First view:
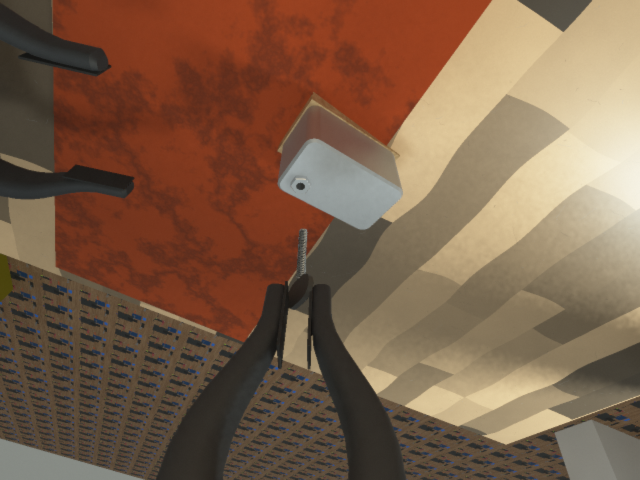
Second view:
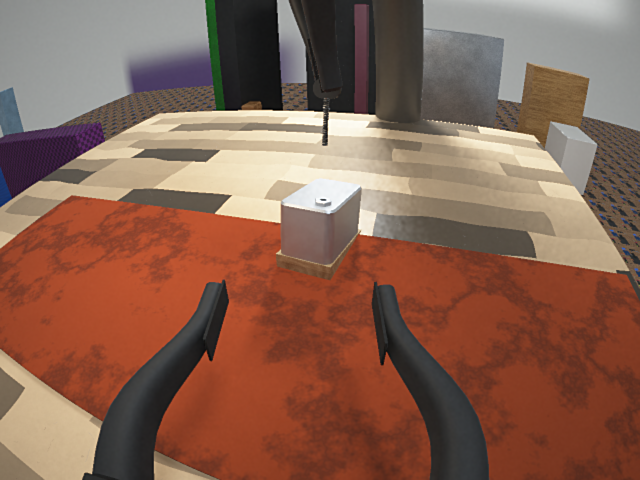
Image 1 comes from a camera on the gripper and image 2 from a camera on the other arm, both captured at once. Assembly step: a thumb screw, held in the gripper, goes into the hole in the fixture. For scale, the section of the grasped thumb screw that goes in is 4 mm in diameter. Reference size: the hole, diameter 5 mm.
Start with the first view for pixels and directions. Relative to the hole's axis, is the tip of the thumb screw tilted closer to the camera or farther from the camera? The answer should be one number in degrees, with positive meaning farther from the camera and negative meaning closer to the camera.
0.1
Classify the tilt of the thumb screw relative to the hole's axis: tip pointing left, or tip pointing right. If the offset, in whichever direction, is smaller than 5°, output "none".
none
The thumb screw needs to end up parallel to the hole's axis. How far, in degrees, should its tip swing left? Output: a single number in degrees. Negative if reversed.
0.1
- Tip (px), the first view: (303, 231)
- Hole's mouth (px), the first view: (300, 186)
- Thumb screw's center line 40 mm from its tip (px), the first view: (299, 300)
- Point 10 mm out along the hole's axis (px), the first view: (299, 198)
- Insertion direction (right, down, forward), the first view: [0.01, -0.72, 0.69]
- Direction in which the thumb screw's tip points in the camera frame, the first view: [0.01, -0.72, 0.70]
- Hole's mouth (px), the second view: (323, 199)
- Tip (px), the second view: (324, 145)
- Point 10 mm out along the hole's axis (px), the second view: (323, 184)
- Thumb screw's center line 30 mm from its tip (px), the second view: (326, 97)
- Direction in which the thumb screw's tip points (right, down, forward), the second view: [-0.04, 0.90, 0.44]
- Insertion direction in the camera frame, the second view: [-0.04, 0.90, 0.44]
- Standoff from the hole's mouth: 34.7 mm
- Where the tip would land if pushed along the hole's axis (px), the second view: (322, 198)
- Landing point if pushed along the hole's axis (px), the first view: (305, 186)
